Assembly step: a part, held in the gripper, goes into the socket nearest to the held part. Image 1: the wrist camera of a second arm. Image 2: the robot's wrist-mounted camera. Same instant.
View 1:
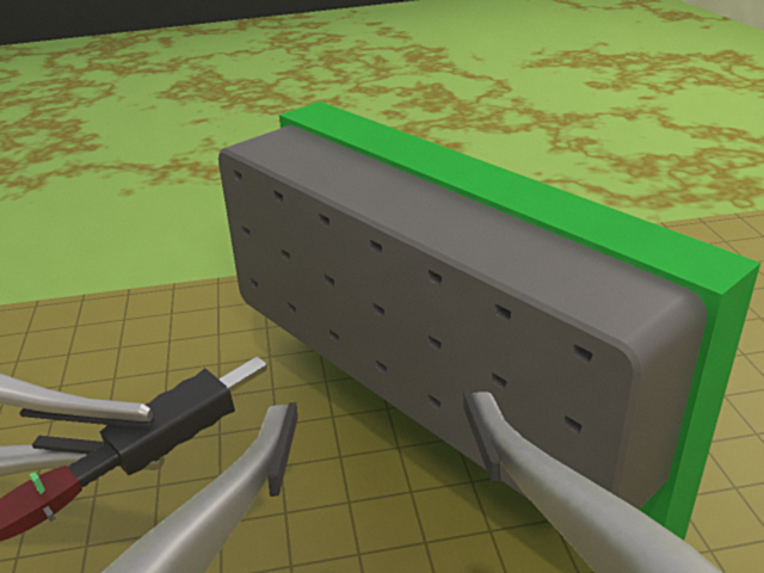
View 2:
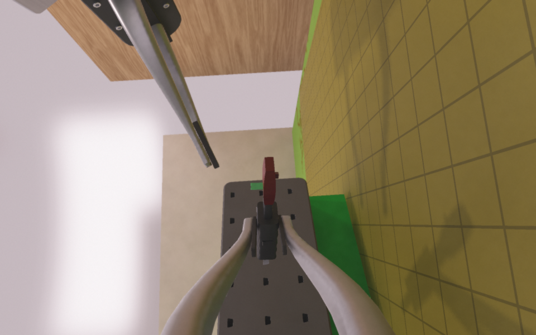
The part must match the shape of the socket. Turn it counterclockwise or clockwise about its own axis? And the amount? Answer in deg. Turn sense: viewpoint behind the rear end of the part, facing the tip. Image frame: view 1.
Unclear from this view: probably between 21° clockwise and 11° counterclockwise. A closer look or another angle would help.
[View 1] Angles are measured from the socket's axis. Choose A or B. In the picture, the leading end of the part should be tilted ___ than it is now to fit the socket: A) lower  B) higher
A
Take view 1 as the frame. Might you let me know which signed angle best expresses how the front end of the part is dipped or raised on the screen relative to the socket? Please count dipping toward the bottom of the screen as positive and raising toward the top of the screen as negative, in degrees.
-2°
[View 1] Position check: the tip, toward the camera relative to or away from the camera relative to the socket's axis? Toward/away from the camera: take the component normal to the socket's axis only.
away
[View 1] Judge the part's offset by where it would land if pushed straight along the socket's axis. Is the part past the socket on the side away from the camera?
Yes
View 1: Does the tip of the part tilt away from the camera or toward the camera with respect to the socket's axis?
toward
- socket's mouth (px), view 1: (378, 310)
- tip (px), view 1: (262, 363)
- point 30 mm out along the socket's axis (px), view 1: (308, 349)
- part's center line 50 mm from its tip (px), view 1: (114, 453)
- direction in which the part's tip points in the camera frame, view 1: [0.73, -0.44, 0.52]
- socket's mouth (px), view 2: (265, 281)
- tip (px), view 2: (265, 260)
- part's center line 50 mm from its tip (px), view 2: (267, 212)
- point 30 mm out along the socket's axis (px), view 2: (264, 261)
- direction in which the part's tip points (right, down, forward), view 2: [-0.02, 0.67, 0.75]
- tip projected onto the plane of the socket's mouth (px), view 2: (268, 289)
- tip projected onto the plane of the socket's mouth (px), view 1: (366, 306)
